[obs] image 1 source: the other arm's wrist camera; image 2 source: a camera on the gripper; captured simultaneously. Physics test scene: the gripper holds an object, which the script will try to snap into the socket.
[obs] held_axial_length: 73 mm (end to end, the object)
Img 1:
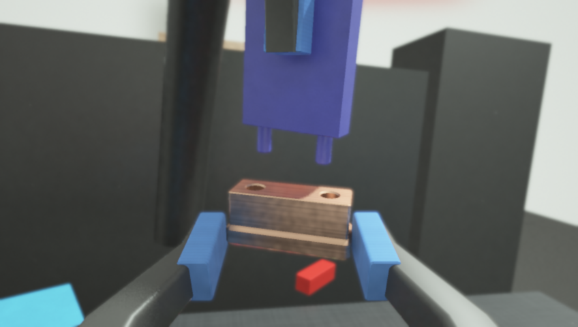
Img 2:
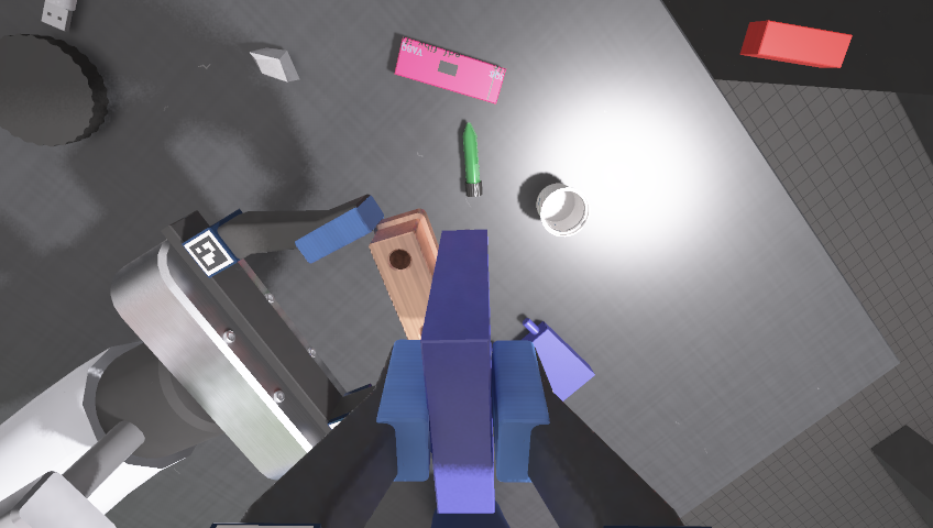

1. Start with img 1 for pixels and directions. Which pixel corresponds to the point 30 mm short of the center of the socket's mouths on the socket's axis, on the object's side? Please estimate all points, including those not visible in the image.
[294, 119]
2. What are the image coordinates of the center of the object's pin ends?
[292, 156]
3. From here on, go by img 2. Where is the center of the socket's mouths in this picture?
[415, 298]
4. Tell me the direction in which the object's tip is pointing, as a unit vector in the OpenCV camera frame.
[0.03, -0.43, 0.90]
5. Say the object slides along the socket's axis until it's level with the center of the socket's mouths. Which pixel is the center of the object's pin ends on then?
[470, 270]
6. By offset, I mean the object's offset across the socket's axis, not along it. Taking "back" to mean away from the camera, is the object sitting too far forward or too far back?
too far forward
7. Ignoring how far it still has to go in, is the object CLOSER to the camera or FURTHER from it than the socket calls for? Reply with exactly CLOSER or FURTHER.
CLOSER
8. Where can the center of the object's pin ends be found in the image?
[469, 281]
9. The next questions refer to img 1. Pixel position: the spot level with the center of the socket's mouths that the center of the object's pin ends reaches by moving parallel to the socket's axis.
[291, 174]
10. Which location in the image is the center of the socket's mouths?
[291, 190]
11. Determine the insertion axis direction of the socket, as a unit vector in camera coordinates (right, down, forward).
[-0.03, 0.96, 0.26]
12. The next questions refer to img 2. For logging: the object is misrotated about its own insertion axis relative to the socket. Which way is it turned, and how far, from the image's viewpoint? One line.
clockwise 15 degrees
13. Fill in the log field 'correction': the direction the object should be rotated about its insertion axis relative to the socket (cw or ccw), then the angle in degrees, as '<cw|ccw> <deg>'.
ccw 15
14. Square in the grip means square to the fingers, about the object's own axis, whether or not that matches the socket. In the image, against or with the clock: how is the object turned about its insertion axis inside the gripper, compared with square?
against the clock
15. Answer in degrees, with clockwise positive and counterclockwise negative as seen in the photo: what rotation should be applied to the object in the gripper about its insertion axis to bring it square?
+3°
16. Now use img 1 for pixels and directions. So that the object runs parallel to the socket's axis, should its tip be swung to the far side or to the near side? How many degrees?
0°
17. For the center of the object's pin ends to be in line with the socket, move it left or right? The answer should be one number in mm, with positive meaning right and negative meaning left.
+0.3
